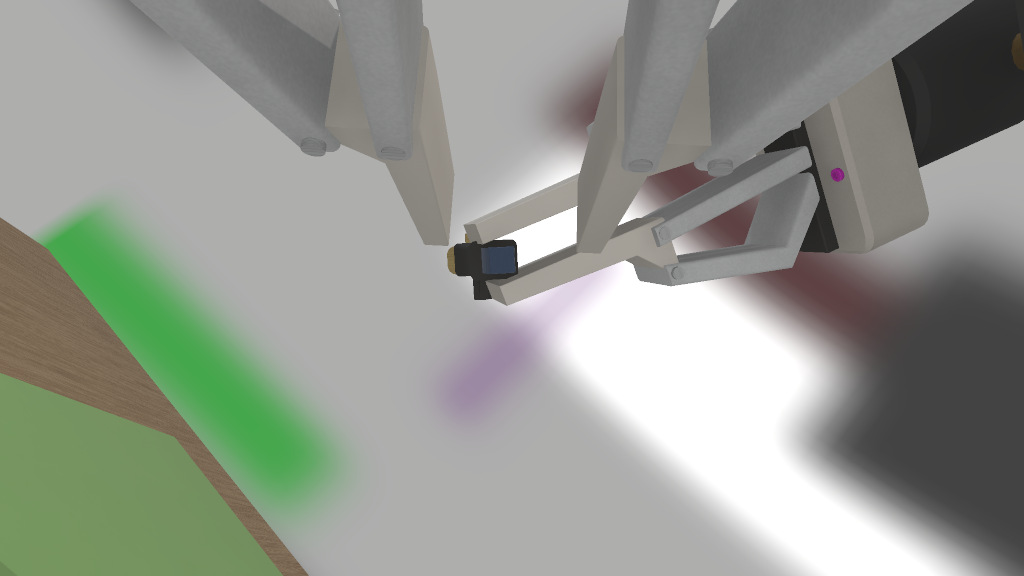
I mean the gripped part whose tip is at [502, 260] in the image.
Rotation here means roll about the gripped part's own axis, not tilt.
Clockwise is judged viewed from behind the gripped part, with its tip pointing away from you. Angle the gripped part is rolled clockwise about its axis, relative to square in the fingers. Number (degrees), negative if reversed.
-18.8

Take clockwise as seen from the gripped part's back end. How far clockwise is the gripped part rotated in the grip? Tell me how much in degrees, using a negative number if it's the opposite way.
-18.8
